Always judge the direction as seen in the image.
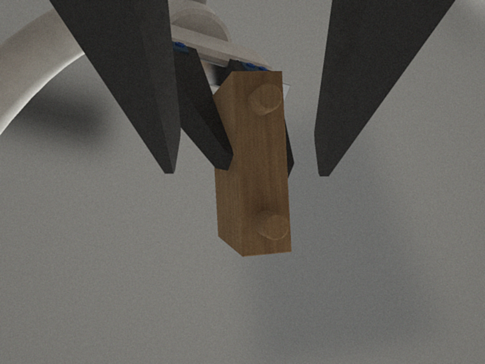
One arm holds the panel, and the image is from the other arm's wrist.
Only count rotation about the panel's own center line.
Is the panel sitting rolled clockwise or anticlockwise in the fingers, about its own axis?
anticlockwise

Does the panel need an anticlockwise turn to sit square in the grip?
no
